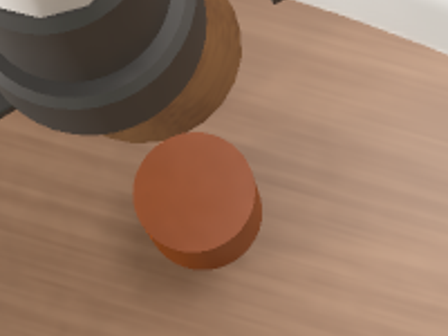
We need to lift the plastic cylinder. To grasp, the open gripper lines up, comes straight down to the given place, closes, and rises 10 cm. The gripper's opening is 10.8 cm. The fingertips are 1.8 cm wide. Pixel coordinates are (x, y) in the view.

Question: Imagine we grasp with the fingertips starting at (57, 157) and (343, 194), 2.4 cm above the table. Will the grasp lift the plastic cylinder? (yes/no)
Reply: yes
